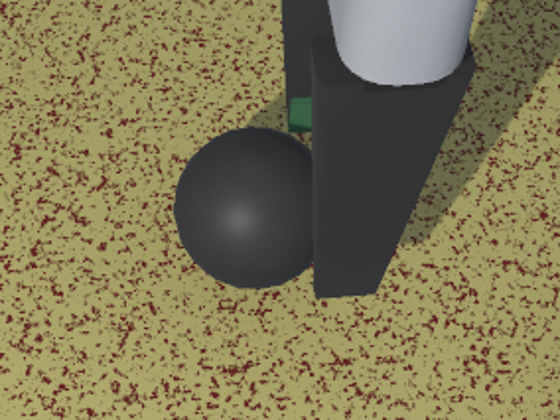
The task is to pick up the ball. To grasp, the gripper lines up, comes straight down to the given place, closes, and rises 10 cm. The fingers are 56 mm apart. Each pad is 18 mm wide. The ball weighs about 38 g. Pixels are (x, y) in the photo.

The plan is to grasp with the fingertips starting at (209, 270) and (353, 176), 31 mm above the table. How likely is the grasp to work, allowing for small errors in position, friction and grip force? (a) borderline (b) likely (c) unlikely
b
